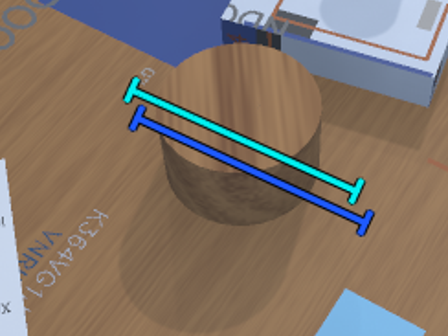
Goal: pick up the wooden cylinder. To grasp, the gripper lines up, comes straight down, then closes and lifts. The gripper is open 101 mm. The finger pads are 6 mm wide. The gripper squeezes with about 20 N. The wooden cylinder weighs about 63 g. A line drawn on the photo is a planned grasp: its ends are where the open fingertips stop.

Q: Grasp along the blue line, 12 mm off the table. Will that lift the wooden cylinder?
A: Yes.
